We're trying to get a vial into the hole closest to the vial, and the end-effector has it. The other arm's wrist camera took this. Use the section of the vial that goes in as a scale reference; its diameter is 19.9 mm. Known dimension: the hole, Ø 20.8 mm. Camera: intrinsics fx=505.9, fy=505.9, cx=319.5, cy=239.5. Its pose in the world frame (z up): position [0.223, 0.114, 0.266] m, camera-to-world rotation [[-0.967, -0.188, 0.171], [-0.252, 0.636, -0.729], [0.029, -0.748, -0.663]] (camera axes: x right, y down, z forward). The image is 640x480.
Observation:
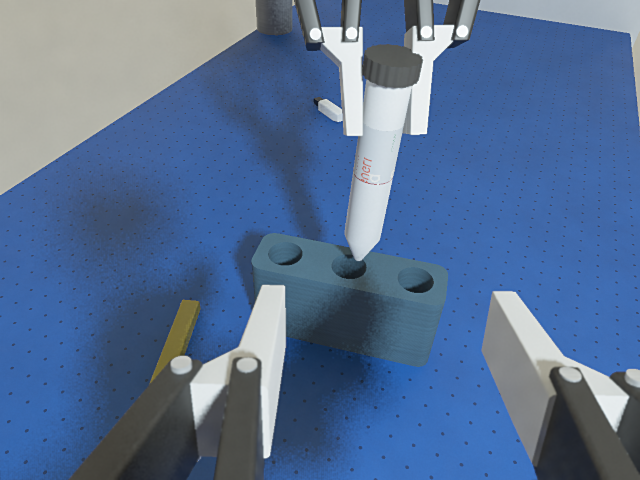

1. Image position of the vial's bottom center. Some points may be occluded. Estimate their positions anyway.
[358, 257]
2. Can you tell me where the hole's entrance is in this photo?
[349, 266]
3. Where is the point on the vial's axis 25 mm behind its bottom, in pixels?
[364, 224]
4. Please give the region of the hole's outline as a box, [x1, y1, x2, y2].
[331, 254, 366, 279]
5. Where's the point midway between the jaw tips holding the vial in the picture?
[383, 134]
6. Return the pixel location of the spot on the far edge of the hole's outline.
[350, 254]
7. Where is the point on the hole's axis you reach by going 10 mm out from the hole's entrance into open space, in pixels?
[350, 254]
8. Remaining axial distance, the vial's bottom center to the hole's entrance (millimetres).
9.2 mm
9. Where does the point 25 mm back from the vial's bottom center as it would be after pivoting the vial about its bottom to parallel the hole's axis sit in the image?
[361, 224]
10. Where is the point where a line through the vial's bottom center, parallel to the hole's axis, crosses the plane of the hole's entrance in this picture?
[357, 269]
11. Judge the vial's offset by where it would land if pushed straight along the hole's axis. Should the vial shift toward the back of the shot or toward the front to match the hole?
Toward the back
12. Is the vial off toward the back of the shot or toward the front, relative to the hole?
Toward the front
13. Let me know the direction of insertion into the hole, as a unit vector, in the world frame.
[0.00, 0.00, -1.00]
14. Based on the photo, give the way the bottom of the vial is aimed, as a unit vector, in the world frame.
[0.05, 0.01, -1.00]
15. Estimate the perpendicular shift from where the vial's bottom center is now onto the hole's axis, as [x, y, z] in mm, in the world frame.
[5.0, -1.0, 0.0]
